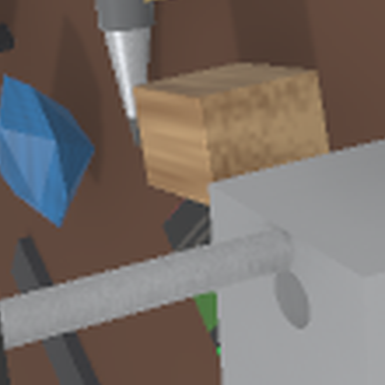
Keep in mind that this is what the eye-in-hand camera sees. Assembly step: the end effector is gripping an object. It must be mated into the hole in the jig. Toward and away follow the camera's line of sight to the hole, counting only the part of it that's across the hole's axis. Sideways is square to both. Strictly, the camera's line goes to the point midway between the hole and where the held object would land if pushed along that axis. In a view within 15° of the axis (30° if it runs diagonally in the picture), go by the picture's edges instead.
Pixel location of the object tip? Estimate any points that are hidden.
(278, 248)
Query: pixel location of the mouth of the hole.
(291, 298)
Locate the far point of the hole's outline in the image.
(277, 302)
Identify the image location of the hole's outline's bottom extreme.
(302, 328)
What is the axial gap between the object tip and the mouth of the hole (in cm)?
0.04
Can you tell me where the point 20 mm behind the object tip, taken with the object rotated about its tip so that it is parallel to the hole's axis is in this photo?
(143, 285)
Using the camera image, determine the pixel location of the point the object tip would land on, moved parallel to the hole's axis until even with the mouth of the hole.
(281, 248)
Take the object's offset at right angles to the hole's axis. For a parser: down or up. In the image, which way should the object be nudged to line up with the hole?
down
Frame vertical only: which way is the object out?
Toward the top
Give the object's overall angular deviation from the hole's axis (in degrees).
0.0
